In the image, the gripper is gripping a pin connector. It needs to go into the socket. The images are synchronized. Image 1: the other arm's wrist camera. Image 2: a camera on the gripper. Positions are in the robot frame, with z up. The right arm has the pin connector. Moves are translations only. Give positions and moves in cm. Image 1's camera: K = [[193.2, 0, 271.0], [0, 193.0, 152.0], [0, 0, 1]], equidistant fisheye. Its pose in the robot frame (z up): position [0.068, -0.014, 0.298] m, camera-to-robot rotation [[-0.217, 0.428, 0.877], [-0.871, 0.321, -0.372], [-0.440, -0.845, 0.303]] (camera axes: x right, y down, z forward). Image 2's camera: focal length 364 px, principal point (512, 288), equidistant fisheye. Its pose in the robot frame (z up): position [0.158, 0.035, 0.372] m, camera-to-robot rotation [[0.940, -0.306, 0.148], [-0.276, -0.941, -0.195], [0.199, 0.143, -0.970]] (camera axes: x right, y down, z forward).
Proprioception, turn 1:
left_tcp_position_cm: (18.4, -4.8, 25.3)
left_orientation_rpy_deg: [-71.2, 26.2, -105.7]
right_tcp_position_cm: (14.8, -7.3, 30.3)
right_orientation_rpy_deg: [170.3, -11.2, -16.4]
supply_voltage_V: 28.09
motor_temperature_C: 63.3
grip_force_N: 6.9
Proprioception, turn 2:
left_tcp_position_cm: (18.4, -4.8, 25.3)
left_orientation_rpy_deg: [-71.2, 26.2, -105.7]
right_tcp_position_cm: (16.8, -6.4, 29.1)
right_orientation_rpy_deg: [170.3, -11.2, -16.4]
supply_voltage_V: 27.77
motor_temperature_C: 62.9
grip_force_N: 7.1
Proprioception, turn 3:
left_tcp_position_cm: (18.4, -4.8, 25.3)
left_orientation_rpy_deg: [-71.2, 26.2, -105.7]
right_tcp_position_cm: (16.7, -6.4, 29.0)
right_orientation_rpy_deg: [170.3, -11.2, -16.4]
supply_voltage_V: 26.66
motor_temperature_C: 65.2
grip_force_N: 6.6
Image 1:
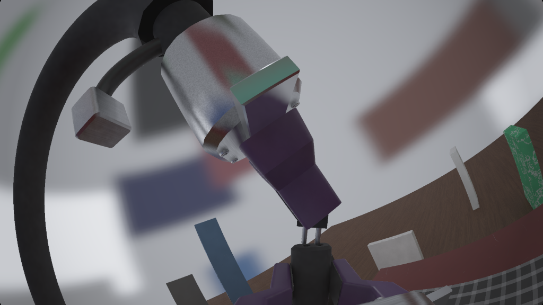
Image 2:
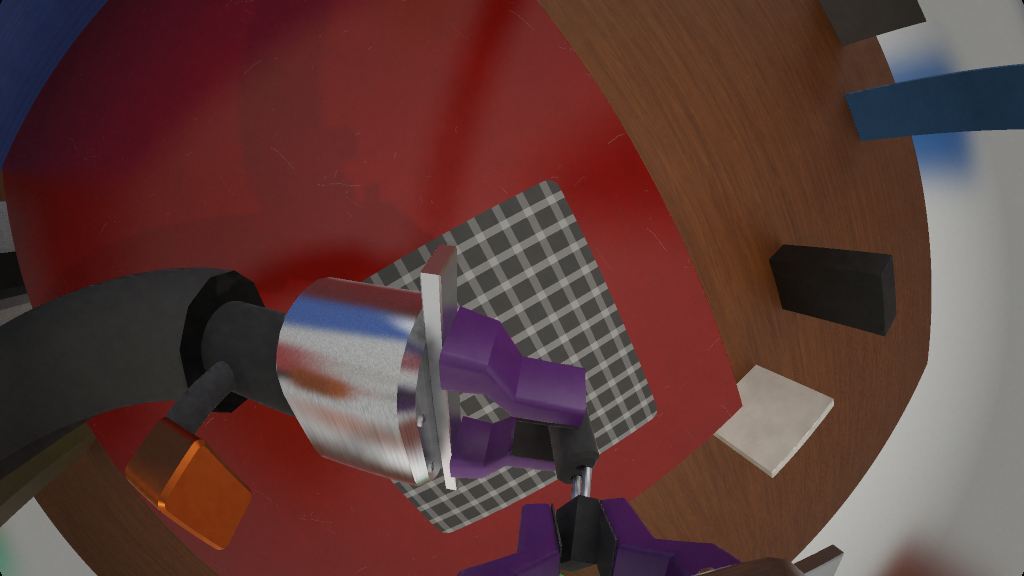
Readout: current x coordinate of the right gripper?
16.7 cm
